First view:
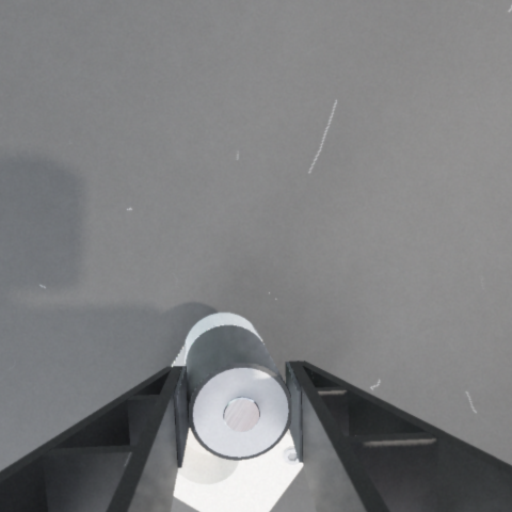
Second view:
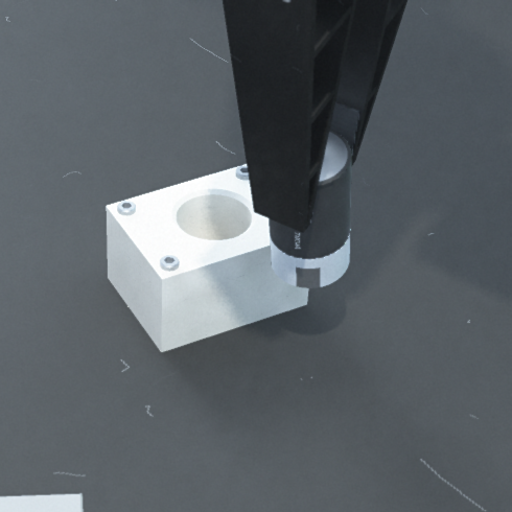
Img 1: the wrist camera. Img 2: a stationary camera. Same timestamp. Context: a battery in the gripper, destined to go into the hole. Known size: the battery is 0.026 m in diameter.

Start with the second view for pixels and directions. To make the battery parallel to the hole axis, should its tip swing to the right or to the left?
left
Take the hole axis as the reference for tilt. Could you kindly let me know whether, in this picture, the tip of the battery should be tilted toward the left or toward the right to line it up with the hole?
The tip should be tilted toward the left.
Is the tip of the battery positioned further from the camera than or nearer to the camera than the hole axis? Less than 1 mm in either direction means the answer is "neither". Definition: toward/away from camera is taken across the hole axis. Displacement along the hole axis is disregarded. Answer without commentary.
nearer
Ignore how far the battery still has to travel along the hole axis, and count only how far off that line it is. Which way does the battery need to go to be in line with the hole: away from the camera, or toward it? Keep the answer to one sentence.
It needs to go away from the camera.
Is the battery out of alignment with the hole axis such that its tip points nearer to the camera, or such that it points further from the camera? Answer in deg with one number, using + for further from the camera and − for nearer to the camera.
11
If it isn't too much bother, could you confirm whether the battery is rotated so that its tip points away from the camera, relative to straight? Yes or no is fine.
Yes
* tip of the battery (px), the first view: (223, 350)
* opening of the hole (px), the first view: (203, 454)
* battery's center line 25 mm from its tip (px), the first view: (230, 376)
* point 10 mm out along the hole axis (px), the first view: (198, 469)
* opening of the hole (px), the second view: (213, 214)
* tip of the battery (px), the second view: (309, 258)
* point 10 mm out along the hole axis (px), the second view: (214, 191)
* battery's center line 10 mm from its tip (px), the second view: (309, 239)
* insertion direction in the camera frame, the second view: [0.06, 0.76, 0.65]
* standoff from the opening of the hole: 3.7 mm
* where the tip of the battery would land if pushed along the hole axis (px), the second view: (308, 267)
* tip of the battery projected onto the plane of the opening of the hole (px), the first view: (224, 346)
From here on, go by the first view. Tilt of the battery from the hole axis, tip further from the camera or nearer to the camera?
further
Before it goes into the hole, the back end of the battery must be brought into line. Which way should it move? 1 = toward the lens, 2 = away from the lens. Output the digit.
2
